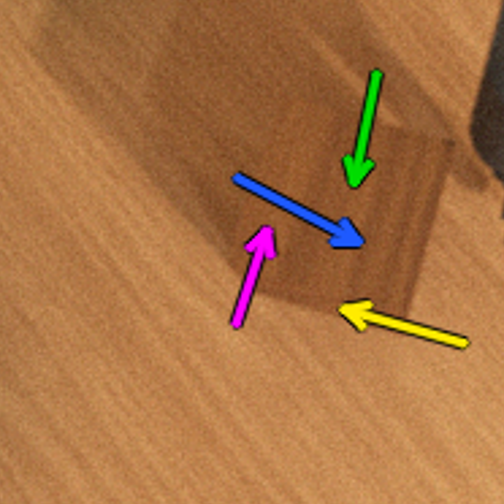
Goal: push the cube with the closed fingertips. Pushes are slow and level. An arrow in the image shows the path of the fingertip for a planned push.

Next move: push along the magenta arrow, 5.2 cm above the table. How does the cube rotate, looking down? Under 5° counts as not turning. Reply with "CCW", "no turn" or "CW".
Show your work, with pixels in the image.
The push goes from [236, 323] to [266, 230].
In the image, it goes mostly up.
The center of mass is at [347, 224]. Projected to the push's height, it's at [344, 209].
The push's line passes left of the center of mass.
Pushing up, left of the center of mass, turns it clockwise.
Answer: CW
